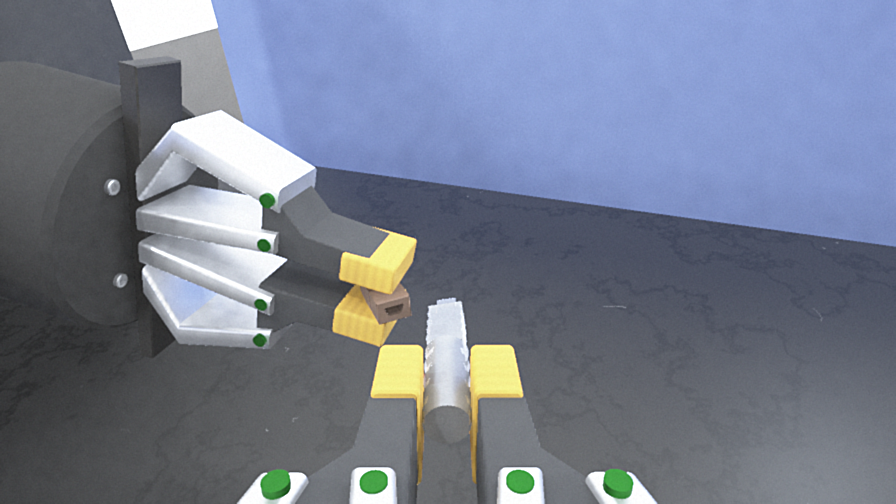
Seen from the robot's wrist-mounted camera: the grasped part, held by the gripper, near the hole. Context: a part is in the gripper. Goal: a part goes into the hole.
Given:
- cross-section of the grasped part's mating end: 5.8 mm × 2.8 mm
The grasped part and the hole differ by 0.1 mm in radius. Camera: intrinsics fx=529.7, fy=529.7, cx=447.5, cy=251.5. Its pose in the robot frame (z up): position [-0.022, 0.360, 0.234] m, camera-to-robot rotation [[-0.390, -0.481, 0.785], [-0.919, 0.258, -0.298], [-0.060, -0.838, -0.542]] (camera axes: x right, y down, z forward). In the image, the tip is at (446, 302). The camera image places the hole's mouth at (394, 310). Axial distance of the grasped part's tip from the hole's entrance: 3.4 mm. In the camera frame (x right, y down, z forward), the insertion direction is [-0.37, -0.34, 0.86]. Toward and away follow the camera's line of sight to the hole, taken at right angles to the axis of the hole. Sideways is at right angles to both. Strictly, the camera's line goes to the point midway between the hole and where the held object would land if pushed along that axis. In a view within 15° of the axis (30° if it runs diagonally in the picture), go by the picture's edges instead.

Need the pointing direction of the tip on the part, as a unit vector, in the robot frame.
[0.91, -0.37, -0.18]
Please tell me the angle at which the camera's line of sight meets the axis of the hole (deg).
31.2 degrees
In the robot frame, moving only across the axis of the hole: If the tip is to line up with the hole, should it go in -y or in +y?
+y
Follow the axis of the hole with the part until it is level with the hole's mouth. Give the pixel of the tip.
(442, 298)
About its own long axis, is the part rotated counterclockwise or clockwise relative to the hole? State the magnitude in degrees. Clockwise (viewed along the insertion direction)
counterclockwise, 3.8 degrees
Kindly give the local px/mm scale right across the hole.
3.3
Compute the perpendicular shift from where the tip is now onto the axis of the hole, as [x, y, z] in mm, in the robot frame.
[0.2, 15.9, 1.0]
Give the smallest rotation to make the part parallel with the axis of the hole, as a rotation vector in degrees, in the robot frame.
[4, -2, 22]
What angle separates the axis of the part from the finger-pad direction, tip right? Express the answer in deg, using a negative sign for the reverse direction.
0.0
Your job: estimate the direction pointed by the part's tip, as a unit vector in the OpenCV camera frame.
[0.00, -0.38, 0.93]
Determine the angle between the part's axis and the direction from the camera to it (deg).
27.7 degrees
